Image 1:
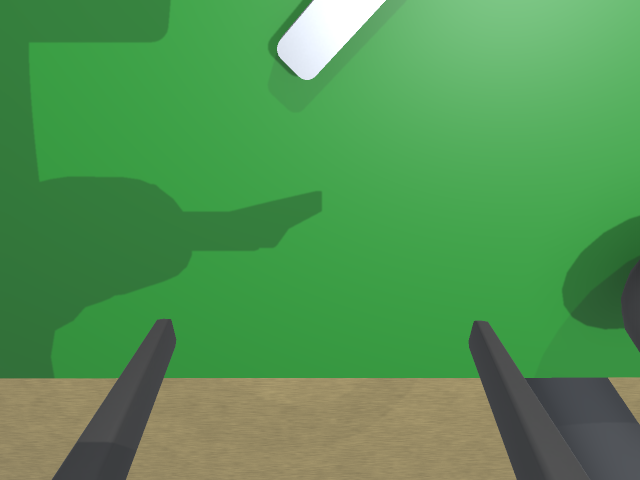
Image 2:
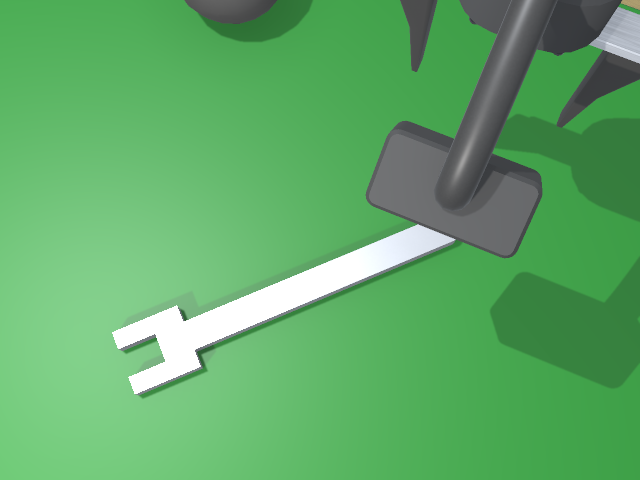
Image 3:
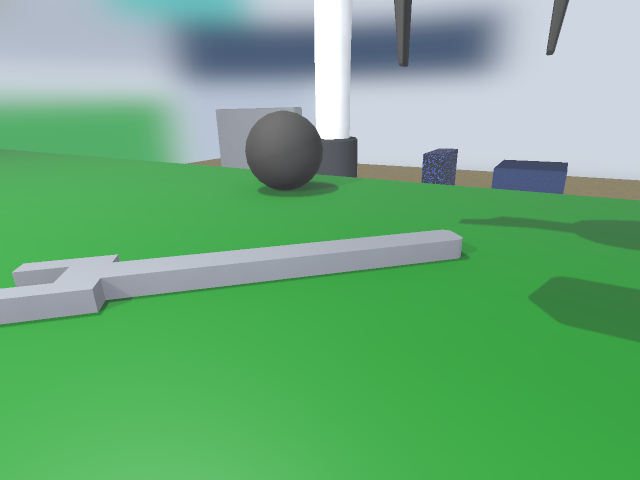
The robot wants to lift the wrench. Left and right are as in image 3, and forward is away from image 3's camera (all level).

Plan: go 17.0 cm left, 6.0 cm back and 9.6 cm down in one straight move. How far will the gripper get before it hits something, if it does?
About 18.1 cm
